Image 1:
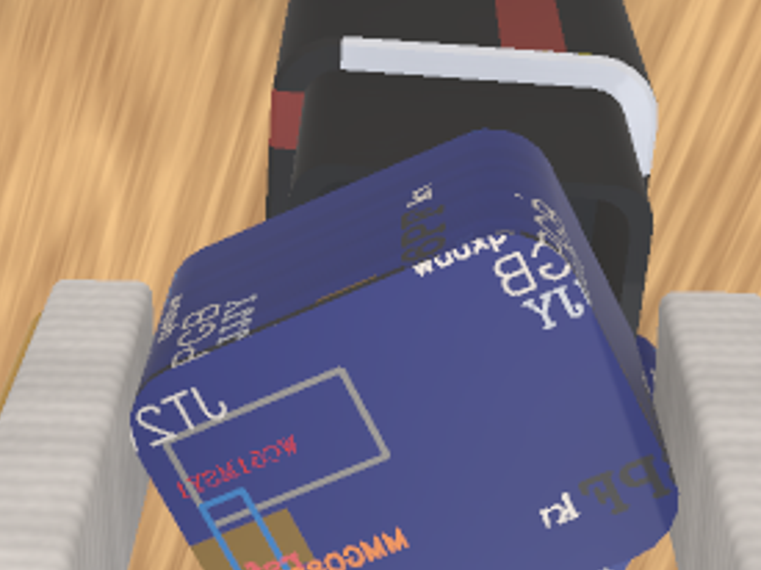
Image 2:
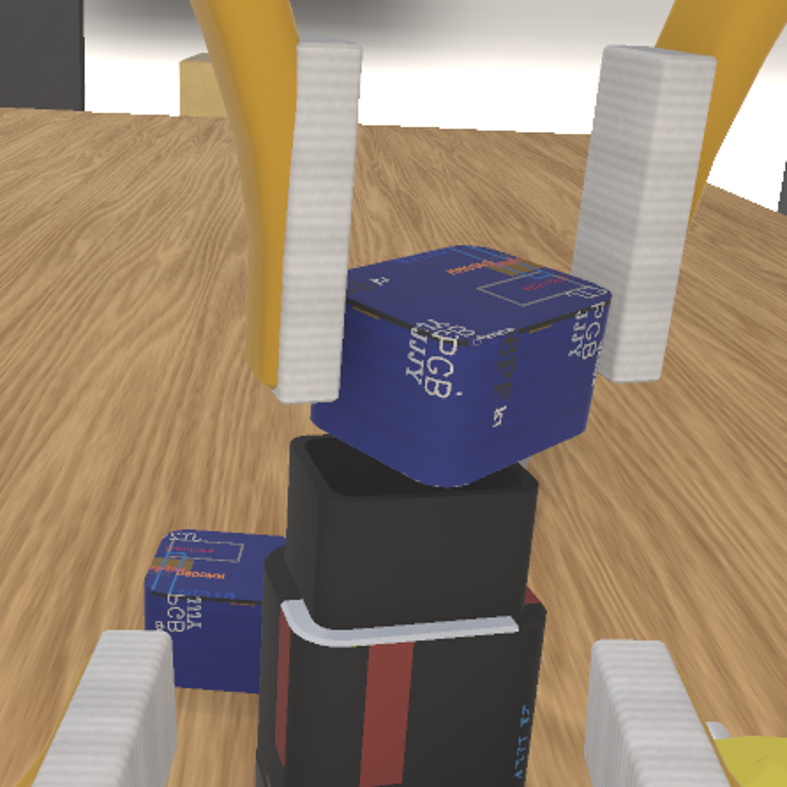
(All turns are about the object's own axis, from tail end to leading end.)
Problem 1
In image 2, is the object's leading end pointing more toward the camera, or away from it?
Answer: away

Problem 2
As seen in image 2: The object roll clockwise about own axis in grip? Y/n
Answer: no
